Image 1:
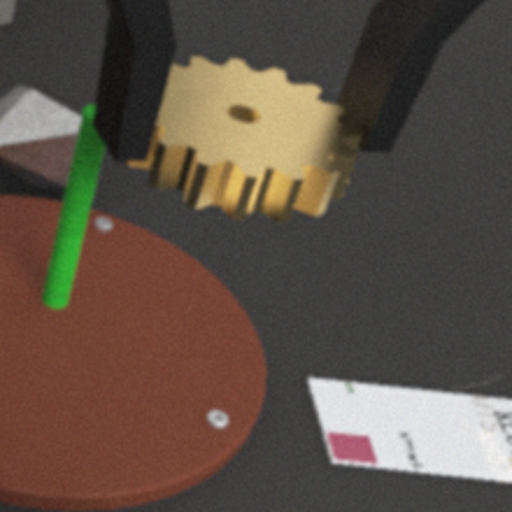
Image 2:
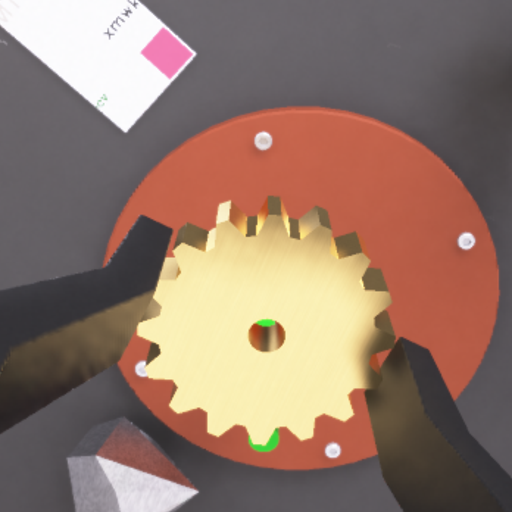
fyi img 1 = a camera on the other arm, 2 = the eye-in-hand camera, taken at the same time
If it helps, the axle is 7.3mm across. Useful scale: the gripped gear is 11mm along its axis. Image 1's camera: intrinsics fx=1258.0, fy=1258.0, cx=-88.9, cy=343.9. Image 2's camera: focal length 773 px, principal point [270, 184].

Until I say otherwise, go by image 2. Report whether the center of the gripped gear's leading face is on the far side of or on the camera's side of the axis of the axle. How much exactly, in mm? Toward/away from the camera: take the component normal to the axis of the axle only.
39.3 mm to the camera's side
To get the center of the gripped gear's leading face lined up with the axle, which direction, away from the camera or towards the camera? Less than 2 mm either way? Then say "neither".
Away
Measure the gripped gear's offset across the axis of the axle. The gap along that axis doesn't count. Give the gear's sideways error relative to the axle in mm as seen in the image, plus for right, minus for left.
+0.8 mm
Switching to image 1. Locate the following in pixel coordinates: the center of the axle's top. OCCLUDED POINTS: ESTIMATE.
[97, 112]
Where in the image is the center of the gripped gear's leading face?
[230, 156]
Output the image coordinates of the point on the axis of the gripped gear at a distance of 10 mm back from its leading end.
[242, 117]
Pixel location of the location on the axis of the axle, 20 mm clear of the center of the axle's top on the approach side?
[114, 38]
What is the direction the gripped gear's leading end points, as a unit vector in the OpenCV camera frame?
[-0.10, 0.75, 0.65]
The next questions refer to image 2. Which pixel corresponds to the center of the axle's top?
[263, 439]
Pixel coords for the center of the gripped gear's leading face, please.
[266, 310]
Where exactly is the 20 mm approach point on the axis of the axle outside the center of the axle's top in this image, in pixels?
[263, 497]
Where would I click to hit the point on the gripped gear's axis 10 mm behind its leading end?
[266, 333]
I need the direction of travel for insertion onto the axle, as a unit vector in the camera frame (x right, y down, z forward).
[-0.01, -0.31, 0.95]
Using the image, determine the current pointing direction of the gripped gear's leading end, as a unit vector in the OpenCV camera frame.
[-0.01, -0.31, 0.95]
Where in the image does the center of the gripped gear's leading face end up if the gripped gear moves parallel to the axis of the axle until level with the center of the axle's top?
[266, 291]
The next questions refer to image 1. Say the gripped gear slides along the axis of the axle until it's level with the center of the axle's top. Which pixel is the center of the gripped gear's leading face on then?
[219, 189]
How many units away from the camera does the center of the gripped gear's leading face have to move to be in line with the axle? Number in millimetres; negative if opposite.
22.0
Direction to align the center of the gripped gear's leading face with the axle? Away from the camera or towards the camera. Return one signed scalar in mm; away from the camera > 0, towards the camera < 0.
22.0
